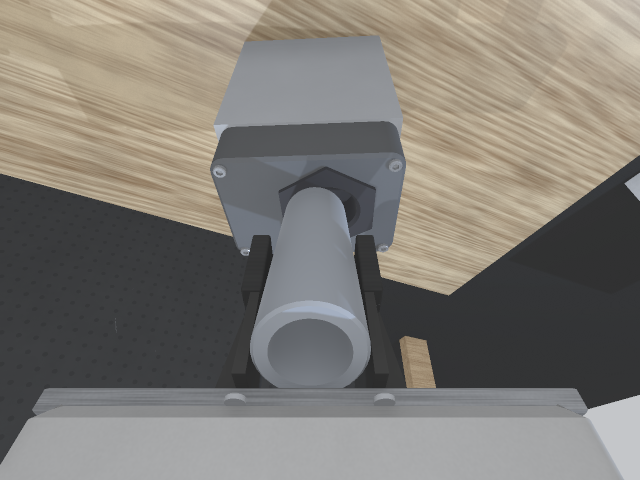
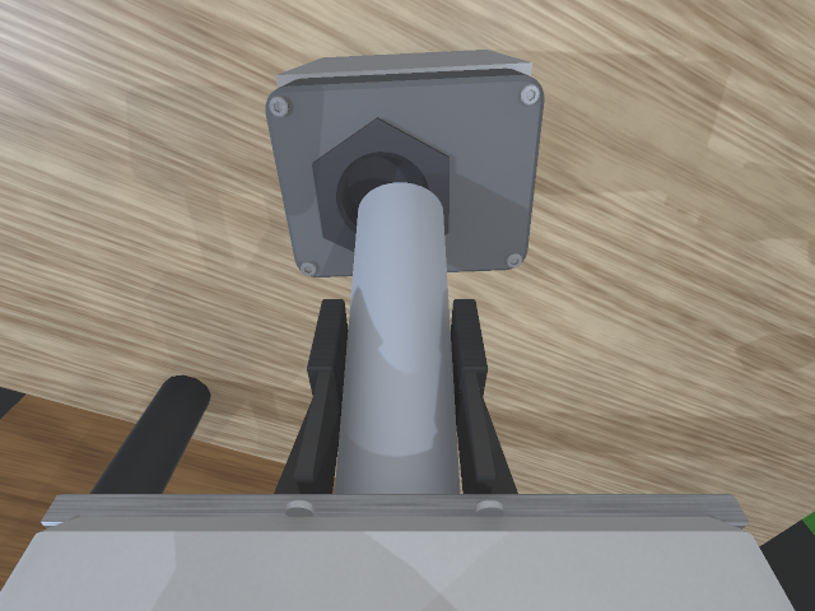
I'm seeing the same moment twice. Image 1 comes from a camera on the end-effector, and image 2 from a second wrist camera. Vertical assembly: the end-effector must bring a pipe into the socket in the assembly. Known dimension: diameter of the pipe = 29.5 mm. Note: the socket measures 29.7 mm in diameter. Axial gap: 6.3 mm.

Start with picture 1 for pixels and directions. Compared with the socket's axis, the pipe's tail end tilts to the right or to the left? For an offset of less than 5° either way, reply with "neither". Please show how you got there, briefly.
Leading end at (315,216)
50 mm back along its center line: (313,265)
If it were straight, that would be at (313,306)
The difference has a component of 0.5 px to the right
At about 2.65 px/mm, that's 0.5 / 2.65 = 0.2 mm
Its tail end leans asin(0.2 / 50) = 0° that way
Final answer: neither
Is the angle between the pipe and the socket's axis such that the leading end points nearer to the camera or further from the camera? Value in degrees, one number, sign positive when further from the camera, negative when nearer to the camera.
25
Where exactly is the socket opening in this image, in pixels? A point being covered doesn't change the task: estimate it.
(327,212)
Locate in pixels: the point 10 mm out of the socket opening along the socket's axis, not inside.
(327,226)
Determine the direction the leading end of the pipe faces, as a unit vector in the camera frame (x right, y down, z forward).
[0.00, -0.41, 0.91]
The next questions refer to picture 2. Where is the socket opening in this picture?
(383,200)
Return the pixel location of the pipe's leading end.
(400,215)
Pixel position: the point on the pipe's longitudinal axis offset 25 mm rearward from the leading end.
(400,273)
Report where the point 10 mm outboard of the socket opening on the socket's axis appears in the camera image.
(381,209)
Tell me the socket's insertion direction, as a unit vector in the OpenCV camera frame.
[0.00, -0.53, 0.85]
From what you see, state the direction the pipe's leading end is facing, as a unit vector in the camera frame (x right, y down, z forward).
[0.00, -0.84, 0.54]
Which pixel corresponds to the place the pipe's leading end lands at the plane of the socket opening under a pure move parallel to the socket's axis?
(400,209)
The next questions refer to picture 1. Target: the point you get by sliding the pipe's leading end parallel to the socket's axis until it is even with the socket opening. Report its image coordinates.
(315,207)
